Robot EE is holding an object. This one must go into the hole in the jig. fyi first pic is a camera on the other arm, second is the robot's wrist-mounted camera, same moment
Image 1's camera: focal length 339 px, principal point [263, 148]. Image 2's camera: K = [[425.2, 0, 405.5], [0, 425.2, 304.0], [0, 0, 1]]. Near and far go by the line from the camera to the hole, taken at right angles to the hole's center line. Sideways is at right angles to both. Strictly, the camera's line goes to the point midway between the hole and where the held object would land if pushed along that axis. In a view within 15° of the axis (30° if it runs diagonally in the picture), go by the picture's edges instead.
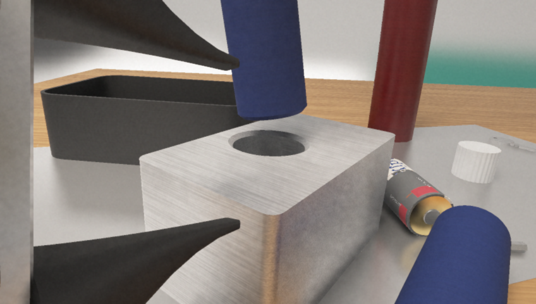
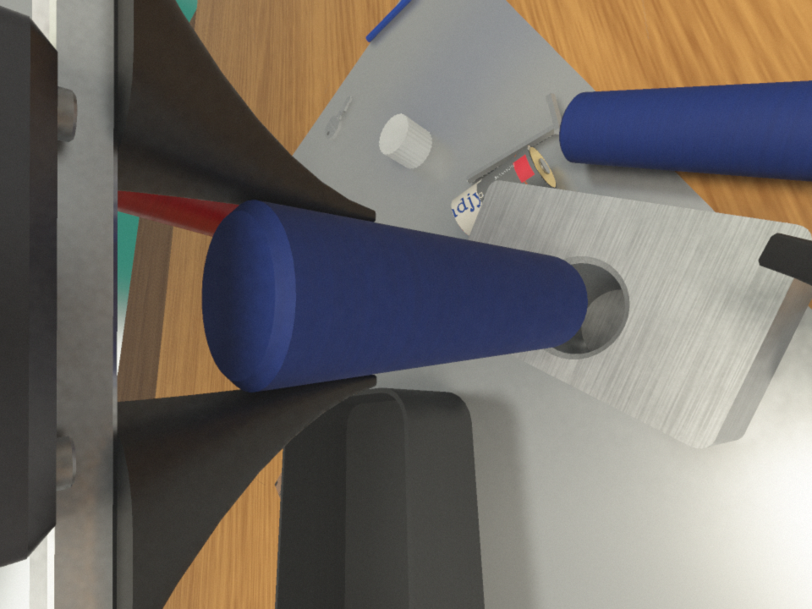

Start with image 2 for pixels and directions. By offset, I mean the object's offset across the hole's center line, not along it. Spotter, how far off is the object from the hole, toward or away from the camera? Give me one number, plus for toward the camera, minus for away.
-4.5 mm

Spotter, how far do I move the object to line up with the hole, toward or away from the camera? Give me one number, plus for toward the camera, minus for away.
+4.5 mm

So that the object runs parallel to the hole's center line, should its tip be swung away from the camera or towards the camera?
Towards

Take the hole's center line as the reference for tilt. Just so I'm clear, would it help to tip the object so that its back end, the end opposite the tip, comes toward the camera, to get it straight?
No

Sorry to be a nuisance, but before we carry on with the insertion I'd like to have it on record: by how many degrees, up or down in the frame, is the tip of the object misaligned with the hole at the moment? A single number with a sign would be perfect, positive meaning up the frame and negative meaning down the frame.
+9°

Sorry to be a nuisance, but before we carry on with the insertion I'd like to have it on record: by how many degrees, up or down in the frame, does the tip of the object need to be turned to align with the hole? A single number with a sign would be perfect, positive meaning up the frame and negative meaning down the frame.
-9°

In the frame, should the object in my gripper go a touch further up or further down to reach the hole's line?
up

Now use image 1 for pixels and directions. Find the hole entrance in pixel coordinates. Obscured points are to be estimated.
[269, 141]

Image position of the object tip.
[272, 113]

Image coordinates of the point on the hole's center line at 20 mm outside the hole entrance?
[271, 96]

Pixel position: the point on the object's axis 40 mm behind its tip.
[261, 18]

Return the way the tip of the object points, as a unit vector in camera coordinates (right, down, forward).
[0.13, 0.95, 0.29]

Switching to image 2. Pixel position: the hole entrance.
[573, 307]

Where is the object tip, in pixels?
[543, 301]

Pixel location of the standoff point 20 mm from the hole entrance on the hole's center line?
[546, 295]

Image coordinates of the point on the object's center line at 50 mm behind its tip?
[449, 300]

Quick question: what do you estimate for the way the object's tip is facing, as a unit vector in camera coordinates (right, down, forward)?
[0.70, 0.00, 0.71]

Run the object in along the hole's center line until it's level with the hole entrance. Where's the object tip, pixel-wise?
[559, 308]

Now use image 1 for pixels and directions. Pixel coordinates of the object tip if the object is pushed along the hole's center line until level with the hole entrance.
[271, 138]
